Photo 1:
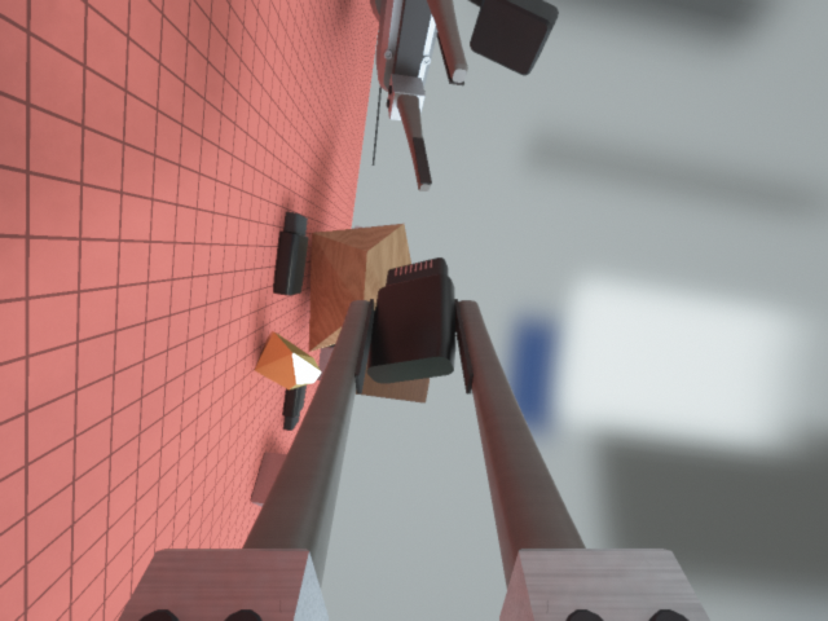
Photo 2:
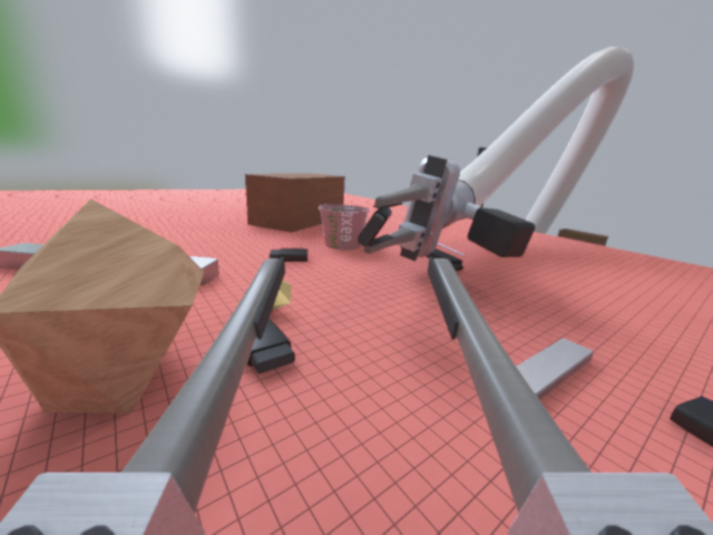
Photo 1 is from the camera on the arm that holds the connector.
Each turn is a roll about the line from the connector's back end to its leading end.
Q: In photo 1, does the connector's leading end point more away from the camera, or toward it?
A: away

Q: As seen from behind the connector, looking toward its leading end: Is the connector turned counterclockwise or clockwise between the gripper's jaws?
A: counterclockwise

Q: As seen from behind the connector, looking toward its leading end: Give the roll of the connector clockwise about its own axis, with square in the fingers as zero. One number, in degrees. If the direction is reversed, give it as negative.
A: -21

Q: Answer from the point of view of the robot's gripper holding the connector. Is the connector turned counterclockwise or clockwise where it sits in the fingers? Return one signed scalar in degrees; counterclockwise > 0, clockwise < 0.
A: 21
